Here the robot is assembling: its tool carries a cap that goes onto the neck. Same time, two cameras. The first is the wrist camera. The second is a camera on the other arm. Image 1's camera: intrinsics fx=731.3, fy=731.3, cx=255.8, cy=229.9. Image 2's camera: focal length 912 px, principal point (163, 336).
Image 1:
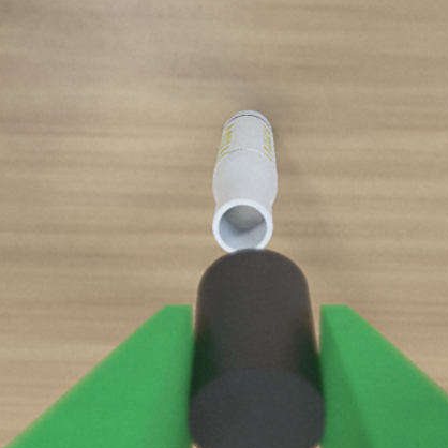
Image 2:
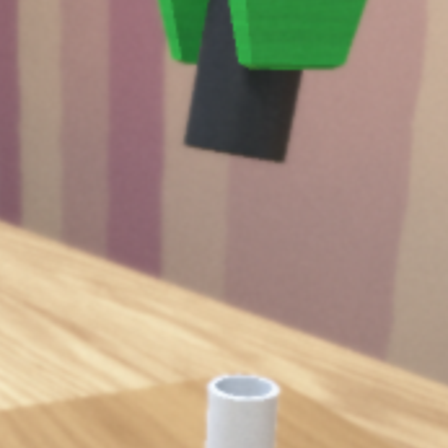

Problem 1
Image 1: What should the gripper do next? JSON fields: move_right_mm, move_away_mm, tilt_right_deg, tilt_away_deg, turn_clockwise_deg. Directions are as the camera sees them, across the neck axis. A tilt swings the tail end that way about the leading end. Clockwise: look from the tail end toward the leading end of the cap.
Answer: {"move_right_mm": -2.2, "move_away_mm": 3.0, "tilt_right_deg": -2, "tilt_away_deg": -10, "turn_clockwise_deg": 0}

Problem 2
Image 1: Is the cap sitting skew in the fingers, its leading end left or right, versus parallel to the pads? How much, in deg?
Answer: Left, 1 deg
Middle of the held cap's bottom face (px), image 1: (253, 294)
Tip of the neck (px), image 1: (242, 227)
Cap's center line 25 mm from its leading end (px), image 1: (257, 416)
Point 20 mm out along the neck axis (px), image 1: (240, 265)
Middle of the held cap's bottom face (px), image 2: (233, 155)
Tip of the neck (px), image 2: (244, 386)
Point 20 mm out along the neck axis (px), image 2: (250, 271)
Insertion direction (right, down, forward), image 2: [-0.03, 0.95, 0.30]
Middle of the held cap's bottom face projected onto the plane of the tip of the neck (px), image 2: (222, 384)
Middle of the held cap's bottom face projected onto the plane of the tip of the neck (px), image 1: (254, 213)

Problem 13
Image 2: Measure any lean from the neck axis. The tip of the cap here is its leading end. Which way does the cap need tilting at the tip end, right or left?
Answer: Right
